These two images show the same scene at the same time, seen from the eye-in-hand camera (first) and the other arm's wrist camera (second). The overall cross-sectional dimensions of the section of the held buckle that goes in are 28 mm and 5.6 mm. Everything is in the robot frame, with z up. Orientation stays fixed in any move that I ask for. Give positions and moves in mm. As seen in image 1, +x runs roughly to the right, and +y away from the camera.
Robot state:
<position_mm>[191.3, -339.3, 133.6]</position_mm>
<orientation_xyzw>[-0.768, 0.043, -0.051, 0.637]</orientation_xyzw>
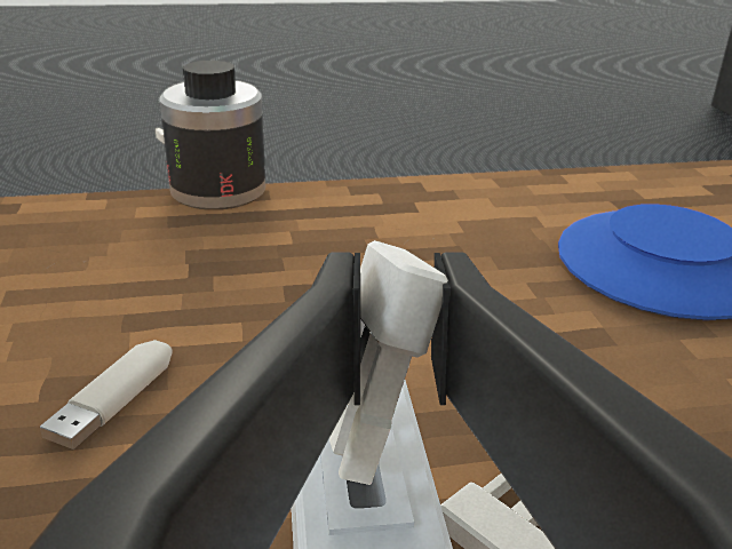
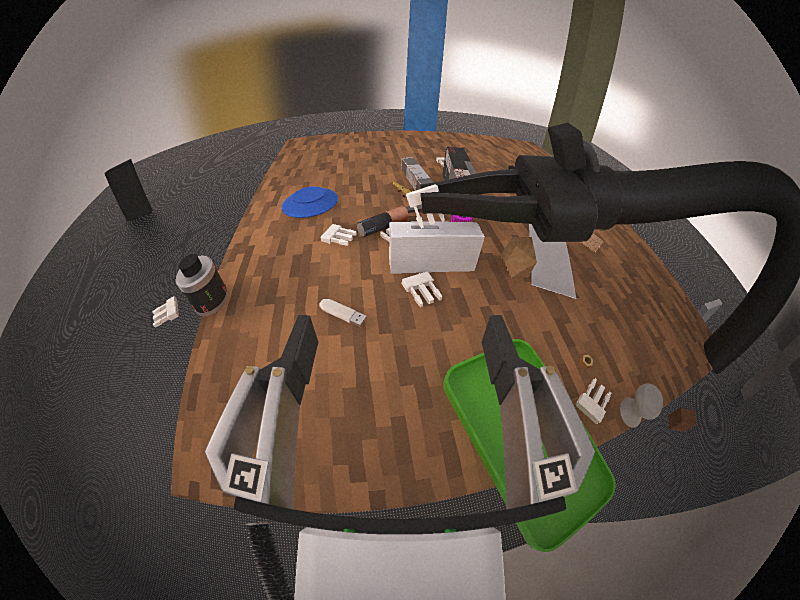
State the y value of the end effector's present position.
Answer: -339.3
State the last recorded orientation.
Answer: [-0.768, 0.043, -0.051, 0.637]
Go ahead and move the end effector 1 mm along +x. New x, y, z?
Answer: [192.3, -339.3, 133.6]
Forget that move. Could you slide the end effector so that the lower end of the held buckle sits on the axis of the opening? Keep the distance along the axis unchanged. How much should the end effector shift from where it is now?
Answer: [3.6, 6.7, 0.0]
